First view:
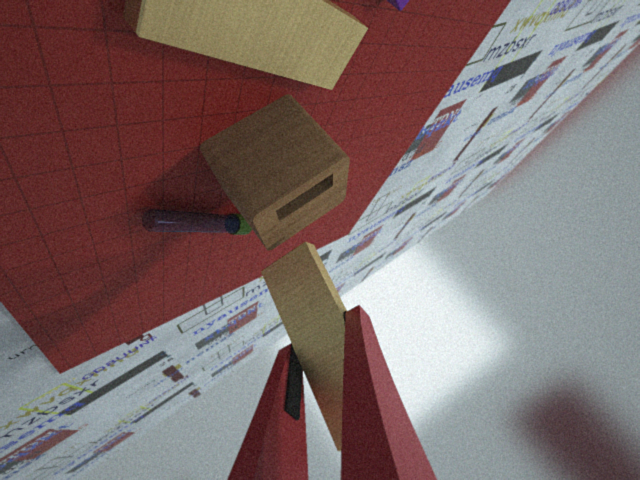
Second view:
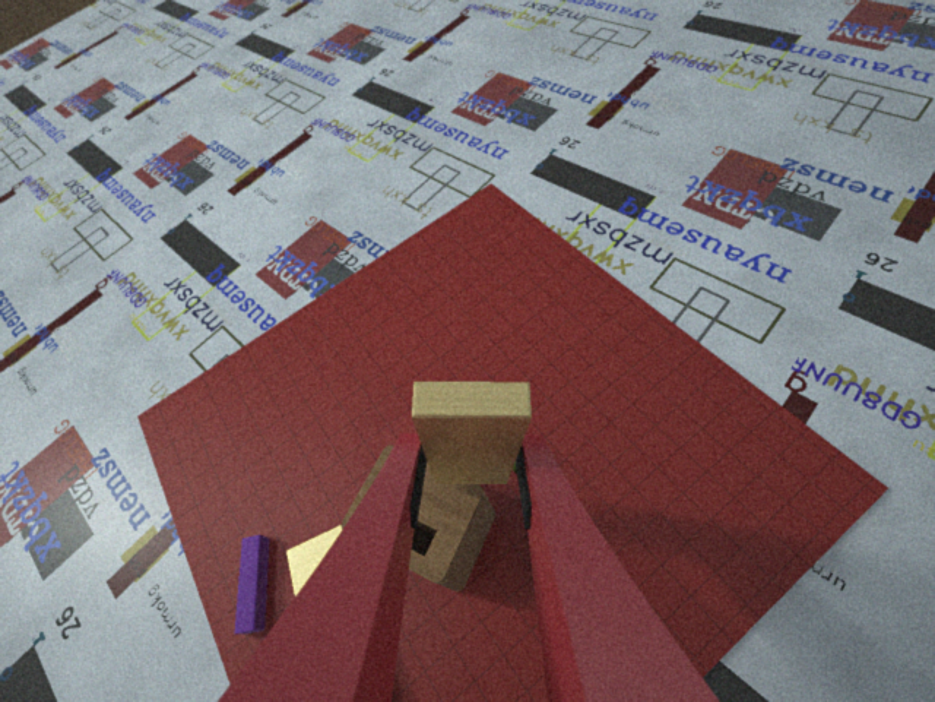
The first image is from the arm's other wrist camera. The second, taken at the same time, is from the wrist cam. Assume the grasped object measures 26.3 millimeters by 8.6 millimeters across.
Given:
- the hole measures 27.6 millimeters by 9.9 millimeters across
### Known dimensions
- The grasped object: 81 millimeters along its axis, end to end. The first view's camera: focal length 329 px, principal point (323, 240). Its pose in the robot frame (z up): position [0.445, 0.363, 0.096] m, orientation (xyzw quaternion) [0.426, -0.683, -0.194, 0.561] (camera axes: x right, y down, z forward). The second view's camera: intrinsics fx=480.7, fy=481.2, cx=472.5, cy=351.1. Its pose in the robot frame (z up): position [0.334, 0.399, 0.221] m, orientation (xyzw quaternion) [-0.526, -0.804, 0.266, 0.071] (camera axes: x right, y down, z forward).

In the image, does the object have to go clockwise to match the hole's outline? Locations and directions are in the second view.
Yes.
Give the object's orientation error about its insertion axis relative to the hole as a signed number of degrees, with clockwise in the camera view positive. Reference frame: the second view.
-25°
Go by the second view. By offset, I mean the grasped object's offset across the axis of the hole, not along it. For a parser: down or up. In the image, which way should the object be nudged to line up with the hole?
down
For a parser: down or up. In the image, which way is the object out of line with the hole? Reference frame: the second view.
up
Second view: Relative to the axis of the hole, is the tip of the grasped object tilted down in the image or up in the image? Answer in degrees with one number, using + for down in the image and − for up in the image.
-5
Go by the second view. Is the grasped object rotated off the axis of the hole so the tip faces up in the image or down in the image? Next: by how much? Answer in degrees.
5 degrees up
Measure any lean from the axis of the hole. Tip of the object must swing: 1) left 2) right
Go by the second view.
2
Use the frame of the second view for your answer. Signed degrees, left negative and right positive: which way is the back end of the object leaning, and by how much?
+10°
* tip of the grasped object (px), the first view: (286, 257)
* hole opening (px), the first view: (305, 197)
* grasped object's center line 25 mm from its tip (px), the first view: (309, 305)
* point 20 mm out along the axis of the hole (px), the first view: (336, 234)
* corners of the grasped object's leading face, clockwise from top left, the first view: (261, 270), (304, 241), (311, 244), (270, 271)
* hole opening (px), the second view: (399, 527)
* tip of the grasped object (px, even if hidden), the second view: (471, 472)
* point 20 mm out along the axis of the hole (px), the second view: (382, 515)
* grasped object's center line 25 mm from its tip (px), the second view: (471, 456)
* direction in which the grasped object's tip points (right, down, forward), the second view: [0.00, 0.43, 0.90]
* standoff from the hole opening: 6.5 mm
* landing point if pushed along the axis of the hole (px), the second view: (474, 477)
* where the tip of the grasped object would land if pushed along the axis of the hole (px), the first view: (279, 246)
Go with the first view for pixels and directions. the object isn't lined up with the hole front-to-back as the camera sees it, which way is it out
back, away from the camera
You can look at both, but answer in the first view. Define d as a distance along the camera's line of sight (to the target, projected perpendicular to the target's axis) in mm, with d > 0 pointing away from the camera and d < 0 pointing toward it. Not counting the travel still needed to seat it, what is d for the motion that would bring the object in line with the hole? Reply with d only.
-24.6
